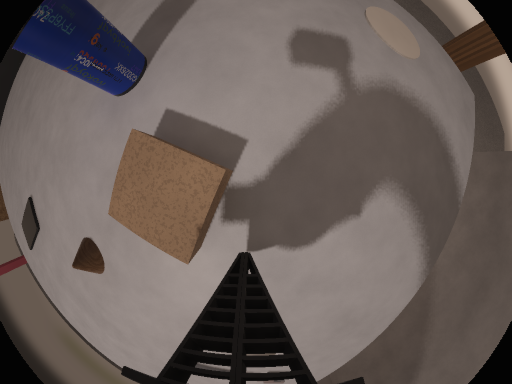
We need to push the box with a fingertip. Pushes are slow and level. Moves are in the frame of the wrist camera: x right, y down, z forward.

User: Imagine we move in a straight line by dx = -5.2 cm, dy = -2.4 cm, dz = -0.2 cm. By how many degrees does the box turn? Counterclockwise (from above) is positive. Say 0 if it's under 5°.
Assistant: -21
